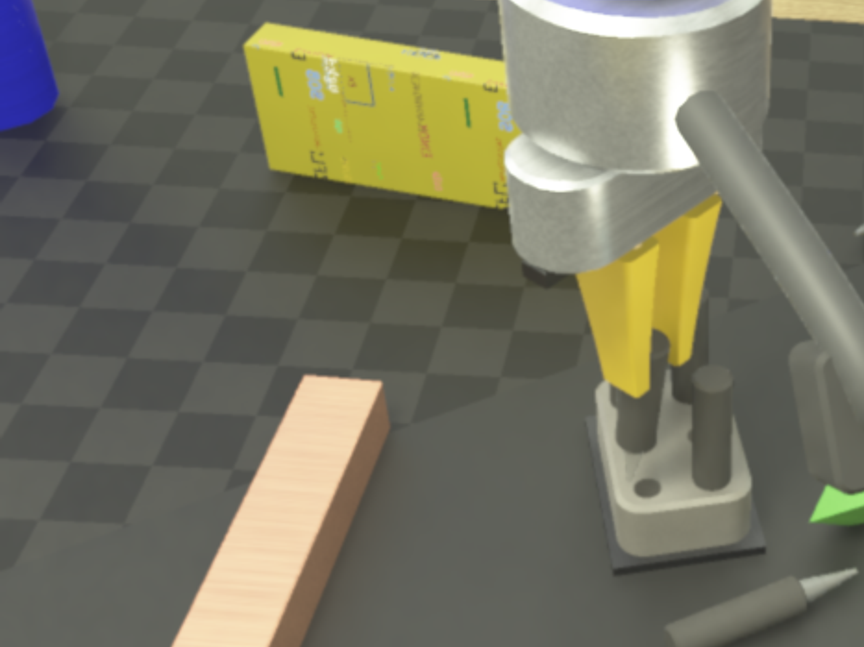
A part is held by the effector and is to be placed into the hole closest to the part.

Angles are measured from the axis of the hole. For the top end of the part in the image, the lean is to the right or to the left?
right
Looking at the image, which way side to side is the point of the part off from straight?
Left
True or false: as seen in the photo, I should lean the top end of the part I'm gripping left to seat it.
True
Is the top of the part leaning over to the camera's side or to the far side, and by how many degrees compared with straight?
To the camera's side, 7 degrees.
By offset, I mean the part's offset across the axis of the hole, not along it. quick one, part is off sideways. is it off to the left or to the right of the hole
to the left
